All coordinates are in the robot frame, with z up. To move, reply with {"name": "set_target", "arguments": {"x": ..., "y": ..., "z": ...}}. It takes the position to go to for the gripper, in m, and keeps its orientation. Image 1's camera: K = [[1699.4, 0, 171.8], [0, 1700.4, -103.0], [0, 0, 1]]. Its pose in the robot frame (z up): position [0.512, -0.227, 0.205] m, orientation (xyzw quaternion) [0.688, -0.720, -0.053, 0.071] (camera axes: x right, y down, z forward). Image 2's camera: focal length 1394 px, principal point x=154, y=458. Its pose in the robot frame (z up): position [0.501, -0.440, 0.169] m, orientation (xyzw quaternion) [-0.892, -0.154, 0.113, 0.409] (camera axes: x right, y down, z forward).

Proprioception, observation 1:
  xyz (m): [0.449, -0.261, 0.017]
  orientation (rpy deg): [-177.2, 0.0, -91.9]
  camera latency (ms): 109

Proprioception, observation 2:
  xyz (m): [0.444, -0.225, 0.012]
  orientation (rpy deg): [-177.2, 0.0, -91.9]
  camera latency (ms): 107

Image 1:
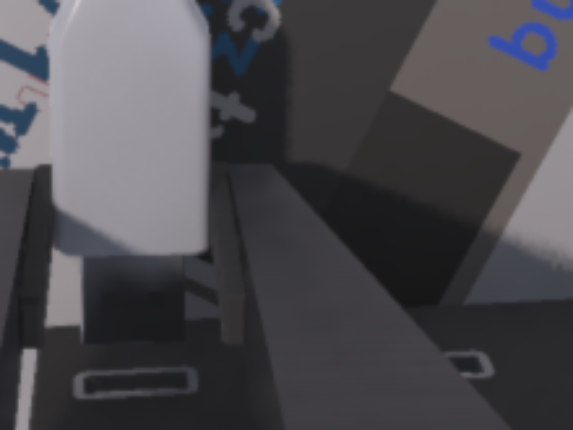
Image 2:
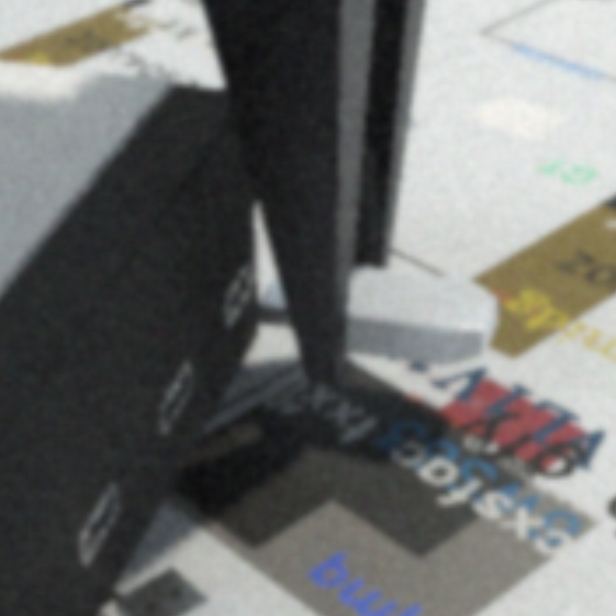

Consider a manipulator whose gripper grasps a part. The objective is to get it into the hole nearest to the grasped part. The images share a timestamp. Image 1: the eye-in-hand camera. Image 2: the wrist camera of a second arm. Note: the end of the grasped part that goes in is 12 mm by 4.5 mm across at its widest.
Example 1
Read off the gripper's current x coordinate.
0.444
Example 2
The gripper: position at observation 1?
[0.449, -0.261, 0.017]
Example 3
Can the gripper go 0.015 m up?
{"name": "set_target", "arguments": {"x": 0.444, "y": -0.225, "z": 0.027}}
